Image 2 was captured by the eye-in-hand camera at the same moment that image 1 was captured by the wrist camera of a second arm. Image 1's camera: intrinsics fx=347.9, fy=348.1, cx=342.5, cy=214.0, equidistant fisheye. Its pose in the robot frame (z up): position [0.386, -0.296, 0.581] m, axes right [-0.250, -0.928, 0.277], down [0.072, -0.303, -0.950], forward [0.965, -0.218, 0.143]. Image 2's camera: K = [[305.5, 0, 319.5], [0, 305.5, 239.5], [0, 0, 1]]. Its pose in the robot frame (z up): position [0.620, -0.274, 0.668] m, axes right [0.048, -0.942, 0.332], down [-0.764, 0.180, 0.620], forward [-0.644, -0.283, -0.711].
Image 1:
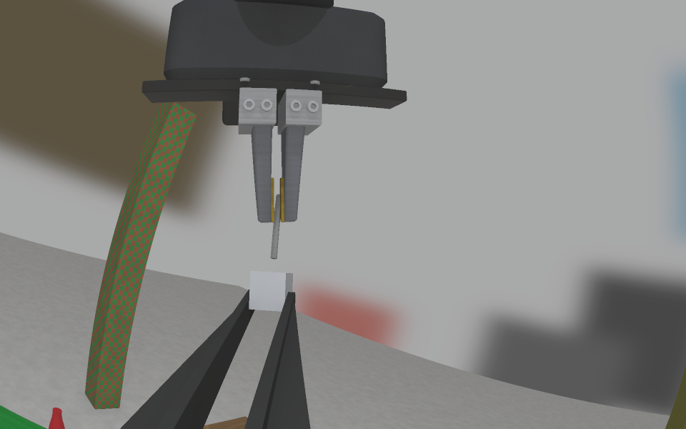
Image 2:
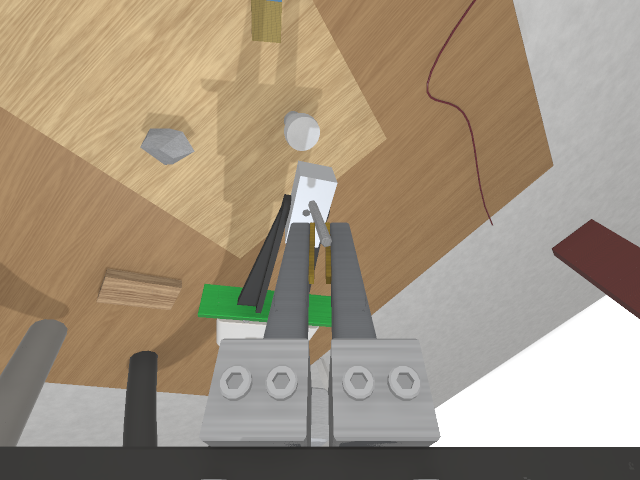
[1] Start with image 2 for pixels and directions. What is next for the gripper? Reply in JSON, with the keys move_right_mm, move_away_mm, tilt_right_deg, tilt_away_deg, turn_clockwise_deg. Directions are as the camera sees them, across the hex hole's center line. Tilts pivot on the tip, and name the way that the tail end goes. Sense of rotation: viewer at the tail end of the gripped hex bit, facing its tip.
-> {"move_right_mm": -2.9, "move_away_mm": 7.4, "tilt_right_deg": -3, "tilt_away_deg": 8, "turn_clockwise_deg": -7}
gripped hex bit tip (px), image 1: (273, 258)
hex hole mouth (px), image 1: (270, 272)
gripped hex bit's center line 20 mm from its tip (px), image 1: (277, 219)
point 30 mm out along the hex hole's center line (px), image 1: (274, 207)
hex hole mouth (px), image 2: (306, 212)
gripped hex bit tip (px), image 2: (312, 203)
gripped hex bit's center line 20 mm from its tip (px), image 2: (320, 224)
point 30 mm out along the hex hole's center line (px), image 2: (312, 258)
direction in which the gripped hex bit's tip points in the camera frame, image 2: [-0.15, -0.44, 0.89]
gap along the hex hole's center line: 6.6 mm
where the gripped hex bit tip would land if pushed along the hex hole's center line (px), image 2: (310, 196)
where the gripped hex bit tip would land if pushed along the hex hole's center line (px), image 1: (273, 272)
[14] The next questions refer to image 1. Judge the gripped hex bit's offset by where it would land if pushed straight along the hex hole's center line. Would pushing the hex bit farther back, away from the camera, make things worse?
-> Yes
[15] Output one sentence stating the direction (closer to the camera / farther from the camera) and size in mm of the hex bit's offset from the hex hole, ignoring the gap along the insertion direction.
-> The hex bit is 7.8 mm farther from the camera.
